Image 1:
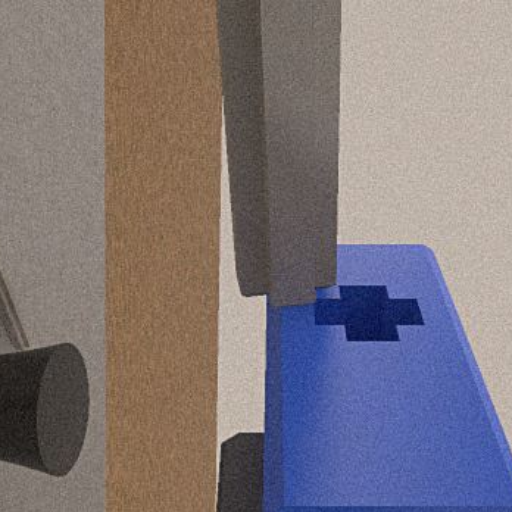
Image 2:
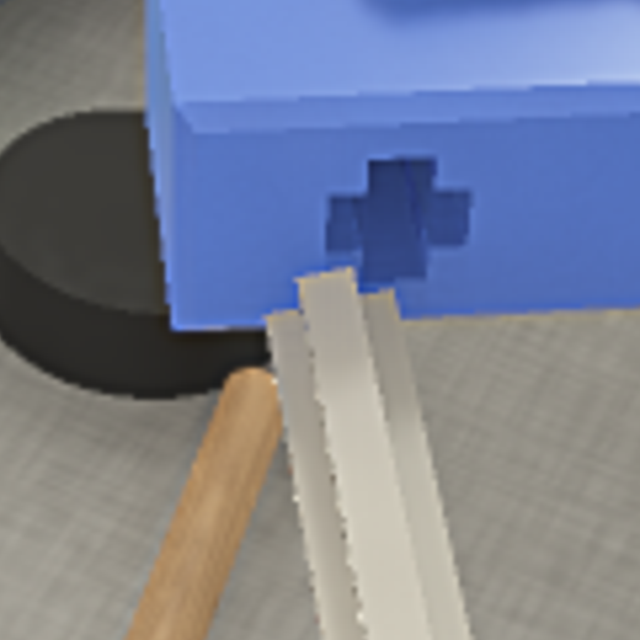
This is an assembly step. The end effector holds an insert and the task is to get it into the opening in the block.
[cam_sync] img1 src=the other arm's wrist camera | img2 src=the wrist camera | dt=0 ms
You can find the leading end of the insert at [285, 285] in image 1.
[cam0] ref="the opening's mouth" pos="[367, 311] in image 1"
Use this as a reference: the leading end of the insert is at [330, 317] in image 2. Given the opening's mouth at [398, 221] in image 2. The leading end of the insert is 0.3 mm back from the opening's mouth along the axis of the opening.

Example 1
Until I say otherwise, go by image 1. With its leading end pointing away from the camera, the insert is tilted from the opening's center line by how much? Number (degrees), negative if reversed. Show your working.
If it were straight, the insert would be seen about 61° from end-on
It's seen about 59° from end-on
Its rear end leans 61 - 59 = 2° towards the camera, so its leading end points away from the camera
=> 2

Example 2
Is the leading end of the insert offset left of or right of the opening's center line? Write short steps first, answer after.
Leading end at [285, 285], opening at [367, 311]
Gap along the axis ≈ 0.3 mm
Pushed straight in, it lands at [285, 288]
Its miss has a component of 82.8 px left
Scale that way ≈ 11.25 px/mm
Offset = 82.8 / 11.25 = 7.4 mm
=> Left

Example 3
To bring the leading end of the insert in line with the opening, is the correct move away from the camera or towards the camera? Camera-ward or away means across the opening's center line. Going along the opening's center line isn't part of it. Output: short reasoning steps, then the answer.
Image 1: leading end at [285, 285], opening at [367, 311]
Image 2: leading end at [330, 317], opening at [398, 221]
Let g be the gap along the axis, d the offset away from image 1's camera, and s the offset to the right in image 1
s ≈ -7.4 mm
In image 1 it looks 1.8 mm out along the axis: 0.86 g + 0.51 d + 0.03 s = 1.8
In image 2 it looks -5.6 mm across the axis (right is positive): -0.95 d + 0.31 s = -5.6
Solving: g = 0.3 mm, d = 3.5 mm
=> Towards

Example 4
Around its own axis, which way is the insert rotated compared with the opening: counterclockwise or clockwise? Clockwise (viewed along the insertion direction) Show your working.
Across its leading end, its midline runs from [245, 290] to [325, 281]
Matched to the opening, that would run from [245, 286] to [326, 284]
So it's rolled about 9° counterclockwise
=> Counterclockwise
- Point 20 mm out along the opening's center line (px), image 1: [388, 70]
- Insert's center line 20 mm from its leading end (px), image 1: [278, 54]
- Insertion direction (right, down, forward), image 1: [0.00, 0.82, 0.58]
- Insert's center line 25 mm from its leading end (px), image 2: [384, 585]
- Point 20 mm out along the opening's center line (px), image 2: [439, 422]
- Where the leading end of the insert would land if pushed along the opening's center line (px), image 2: [330, 315]

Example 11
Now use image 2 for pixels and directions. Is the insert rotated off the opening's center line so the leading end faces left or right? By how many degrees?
Left, 1°

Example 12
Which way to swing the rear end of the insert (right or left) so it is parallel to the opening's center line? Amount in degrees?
Left, 1°

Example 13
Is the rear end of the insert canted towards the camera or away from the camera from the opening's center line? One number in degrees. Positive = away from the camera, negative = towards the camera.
2

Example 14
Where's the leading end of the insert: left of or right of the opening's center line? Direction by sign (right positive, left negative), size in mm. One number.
-5.5

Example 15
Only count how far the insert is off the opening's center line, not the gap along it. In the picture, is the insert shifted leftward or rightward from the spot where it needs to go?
It's shifted leftward.
